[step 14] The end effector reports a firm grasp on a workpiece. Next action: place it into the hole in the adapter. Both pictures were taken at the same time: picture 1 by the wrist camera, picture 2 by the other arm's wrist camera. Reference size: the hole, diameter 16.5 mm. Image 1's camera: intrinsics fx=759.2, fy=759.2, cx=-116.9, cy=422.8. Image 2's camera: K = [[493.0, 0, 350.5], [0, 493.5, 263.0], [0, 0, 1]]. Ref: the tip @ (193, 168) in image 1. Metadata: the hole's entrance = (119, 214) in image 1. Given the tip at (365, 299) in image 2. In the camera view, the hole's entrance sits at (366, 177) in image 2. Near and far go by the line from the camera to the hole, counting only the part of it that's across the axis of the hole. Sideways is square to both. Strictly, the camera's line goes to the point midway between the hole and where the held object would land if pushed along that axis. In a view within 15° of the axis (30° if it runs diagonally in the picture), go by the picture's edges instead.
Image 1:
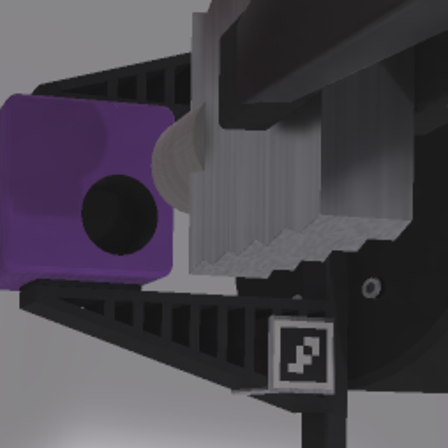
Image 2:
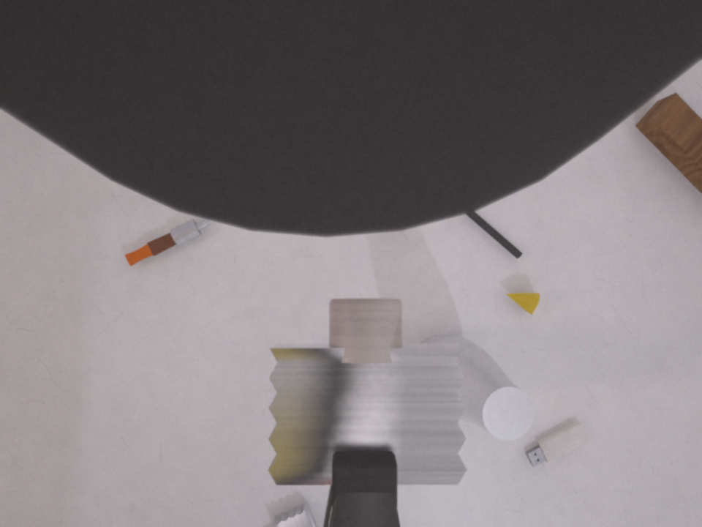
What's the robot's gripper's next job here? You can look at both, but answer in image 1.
It's lined up and straight, so push it straight in.
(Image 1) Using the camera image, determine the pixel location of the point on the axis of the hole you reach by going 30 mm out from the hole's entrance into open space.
(202, 164)
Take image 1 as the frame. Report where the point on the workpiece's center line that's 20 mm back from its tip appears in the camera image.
(272, 121)
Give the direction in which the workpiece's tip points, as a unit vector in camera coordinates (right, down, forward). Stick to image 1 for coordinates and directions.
[-0.15, 0.00, 0.99]
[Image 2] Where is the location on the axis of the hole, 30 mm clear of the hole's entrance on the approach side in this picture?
(366, 311)
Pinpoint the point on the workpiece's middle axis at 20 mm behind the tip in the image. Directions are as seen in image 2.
(366, 391)
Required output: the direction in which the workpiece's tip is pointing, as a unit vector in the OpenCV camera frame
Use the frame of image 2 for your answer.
[0.00, -1.00, 0.09]
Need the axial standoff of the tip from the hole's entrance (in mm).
27.3
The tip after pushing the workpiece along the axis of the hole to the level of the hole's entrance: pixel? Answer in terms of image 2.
(365, 177)
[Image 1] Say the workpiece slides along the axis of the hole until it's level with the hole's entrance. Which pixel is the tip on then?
(119, 214)
